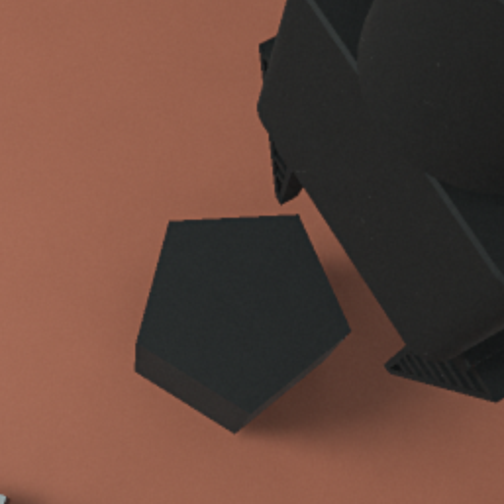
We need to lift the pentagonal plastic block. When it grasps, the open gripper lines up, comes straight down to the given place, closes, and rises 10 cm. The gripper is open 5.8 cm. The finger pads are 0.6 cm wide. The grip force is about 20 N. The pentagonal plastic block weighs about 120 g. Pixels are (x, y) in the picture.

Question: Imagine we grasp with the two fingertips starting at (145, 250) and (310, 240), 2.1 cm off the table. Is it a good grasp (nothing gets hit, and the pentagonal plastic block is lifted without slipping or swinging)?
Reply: Yes
